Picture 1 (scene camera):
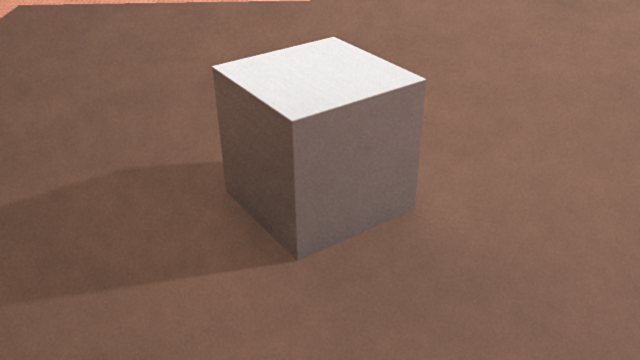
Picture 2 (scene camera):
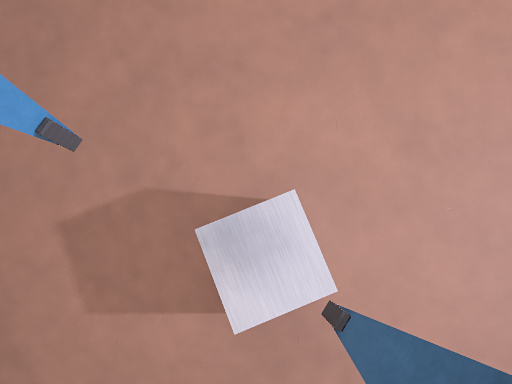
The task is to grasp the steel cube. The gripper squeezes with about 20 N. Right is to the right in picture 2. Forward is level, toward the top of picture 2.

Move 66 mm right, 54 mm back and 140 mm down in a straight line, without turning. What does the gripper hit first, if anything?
The steel cube
